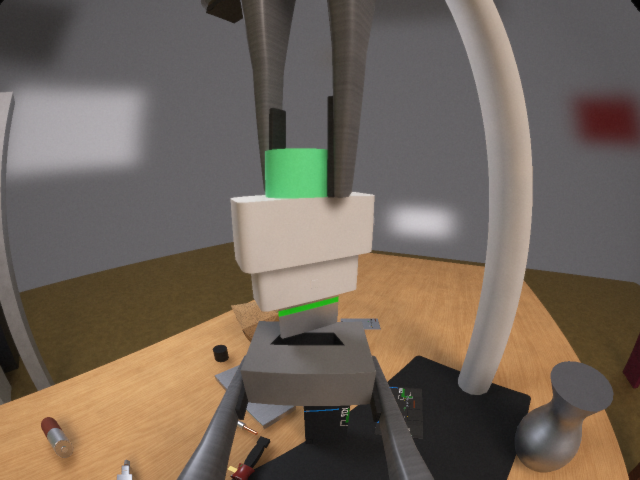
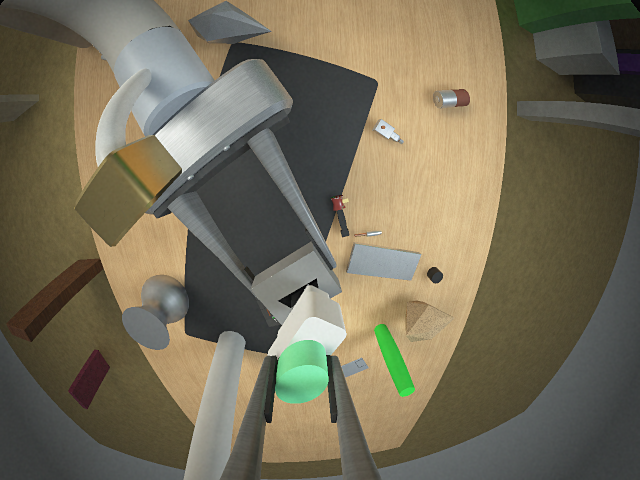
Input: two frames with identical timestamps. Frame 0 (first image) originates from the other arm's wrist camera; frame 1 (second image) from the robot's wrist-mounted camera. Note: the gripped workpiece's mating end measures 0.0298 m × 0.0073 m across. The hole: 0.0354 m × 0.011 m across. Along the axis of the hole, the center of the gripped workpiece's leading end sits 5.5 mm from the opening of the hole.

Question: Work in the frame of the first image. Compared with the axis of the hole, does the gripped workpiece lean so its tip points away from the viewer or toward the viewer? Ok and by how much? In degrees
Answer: 2° away
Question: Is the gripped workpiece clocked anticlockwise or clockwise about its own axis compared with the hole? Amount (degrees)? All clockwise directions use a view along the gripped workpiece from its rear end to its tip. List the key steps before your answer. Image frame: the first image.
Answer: Across its tip, its midline runs from (280, 334) to (331, 319)
Matched to the hole, that would run from (278, 326) to (335, 327)
So it's rolled about 27° anticlockwise
Final answer: 27° anticlockwise
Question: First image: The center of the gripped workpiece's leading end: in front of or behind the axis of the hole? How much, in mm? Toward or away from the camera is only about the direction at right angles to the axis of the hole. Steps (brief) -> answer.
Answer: The first image: tip at (307, 327), hole at (307, 338)
The second image: tip at (302, 301), hole at (300, 295)
Let g be the gap along the axis, d the offset away from the first image's camera, and s the offset to the right in the first image
s ≈ -0.1 mm
In the first image it looks 5.7 mm out along the axis: 0.8 g + 0.6 d = 5.7
In the second image it looks 1.4 mm across the axis (right is positive): 0.6 d - 0.8 s = 1.4
Solving: g = 5.5 mm, d = 2.2 mm
Final answer: 2.2 mm behind
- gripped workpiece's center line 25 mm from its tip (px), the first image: (306, 280)
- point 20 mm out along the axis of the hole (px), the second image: (300, 310)
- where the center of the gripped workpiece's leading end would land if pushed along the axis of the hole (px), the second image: (302, 297)
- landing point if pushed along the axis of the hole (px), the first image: (307, 336)
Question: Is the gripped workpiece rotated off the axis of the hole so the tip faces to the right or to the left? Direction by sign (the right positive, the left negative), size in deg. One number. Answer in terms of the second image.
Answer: +1
